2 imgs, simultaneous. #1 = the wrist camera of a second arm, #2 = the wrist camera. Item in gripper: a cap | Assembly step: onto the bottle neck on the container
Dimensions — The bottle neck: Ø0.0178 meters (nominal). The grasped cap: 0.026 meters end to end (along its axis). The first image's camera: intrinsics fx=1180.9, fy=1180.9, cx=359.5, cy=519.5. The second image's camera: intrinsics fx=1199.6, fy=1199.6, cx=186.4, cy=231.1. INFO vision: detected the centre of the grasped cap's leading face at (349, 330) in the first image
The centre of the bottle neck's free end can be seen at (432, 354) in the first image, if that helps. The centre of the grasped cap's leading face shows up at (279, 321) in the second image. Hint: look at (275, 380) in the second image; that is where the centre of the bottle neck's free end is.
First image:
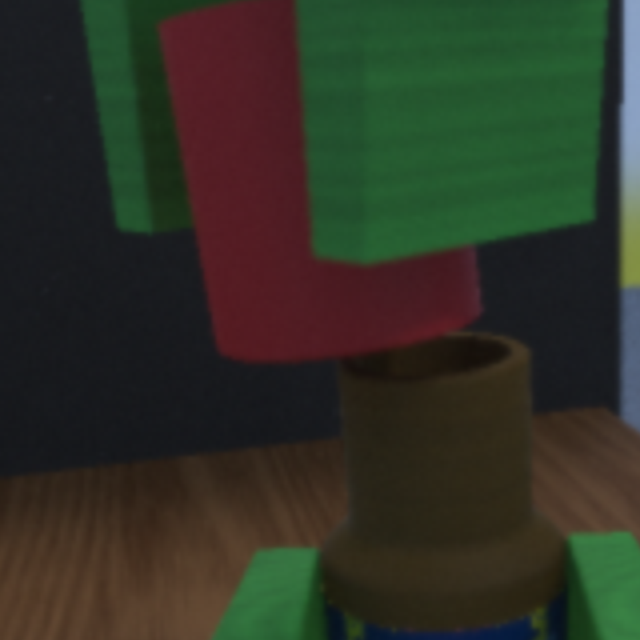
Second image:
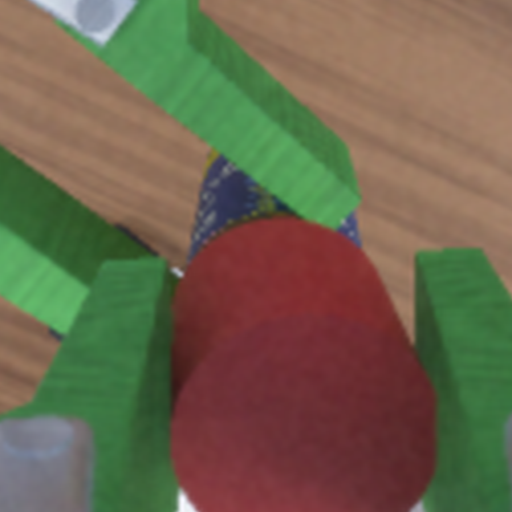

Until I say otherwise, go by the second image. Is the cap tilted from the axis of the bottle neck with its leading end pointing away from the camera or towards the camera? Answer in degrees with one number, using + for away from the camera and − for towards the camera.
2
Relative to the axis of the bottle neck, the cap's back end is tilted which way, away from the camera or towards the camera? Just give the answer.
towards
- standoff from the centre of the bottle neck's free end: 3.9 mm
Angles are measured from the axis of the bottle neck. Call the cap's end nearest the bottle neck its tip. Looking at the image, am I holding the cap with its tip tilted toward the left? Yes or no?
Yes
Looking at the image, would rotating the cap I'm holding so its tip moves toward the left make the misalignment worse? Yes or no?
Yes
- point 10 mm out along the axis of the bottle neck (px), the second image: (275, 424)
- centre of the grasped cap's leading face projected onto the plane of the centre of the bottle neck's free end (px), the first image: (352, 374)
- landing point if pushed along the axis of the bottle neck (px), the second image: (279, 306)
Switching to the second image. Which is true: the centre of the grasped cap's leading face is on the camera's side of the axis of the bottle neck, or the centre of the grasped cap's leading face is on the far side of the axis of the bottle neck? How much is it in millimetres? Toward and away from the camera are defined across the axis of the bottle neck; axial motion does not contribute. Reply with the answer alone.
camera's side, 8.9 mm
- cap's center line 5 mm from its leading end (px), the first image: (341, 273)
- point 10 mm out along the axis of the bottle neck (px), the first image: (427, 244)
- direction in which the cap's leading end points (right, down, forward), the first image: [0.14, 0.93, 0.33]
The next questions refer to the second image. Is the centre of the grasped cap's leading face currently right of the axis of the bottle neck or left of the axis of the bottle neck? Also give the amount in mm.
right, 0.5 mm
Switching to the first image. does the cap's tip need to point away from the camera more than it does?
yes
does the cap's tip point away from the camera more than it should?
no
